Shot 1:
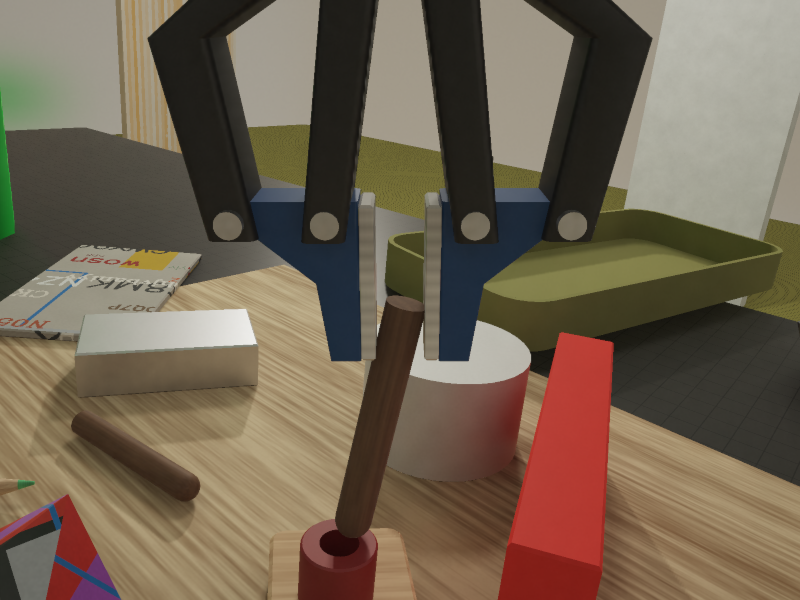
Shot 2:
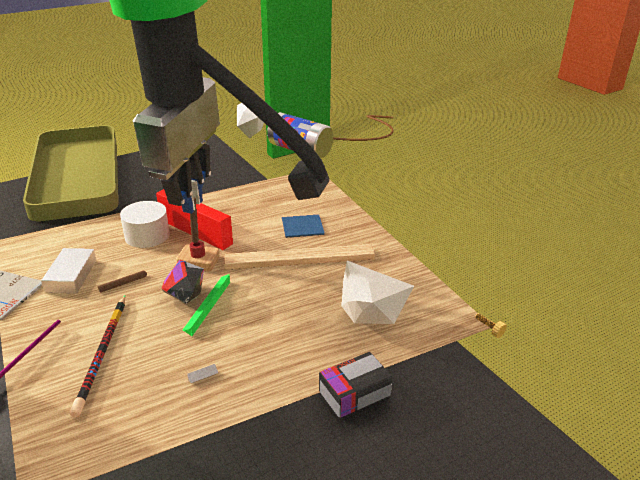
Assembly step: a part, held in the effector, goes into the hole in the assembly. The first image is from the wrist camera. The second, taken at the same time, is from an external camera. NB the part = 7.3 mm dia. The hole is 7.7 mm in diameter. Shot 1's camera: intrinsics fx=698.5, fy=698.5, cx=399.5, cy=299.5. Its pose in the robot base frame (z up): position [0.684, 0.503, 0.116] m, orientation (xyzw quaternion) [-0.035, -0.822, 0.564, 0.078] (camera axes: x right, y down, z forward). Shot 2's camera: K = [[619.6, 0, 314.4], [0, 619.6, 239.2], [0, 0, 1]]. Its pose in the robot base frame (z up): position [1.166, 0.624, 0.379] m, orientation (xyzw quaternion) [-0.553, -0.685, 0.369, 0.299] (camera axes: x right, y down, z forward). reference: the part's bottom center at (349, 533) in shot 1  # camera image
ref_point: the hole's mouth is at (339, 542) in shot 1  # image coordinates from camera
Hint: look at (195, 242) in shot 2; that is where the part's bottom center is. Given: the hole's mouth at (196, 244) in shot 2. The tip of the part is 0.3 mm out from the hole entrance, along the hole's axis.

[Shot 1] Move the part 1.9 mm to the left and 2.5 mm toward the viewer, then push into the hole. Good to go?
Not yet. Tilt the part's top 8° to the left, pivoting on its bottom. Then make that move, and push it straight in.
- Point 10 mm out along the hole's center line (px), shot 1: (342, 499)
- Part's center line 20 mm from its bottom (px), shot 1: (371, 446)
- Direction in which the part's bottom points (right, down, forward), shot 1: [-0.22, 0.92, 0.31]
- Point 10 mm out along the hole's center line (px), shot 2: (195, 236)
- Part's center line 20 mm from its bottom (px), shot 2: (194, 225)
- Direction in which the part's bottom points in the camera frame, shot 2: [-0.02, 0.90, 0.43]
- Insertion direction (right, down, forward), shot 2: [0.00, 0.84, 0.55]
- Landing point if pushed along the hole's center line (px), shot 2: (195, 242)
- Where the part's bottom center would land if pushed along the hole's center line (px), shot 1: (349, 534)
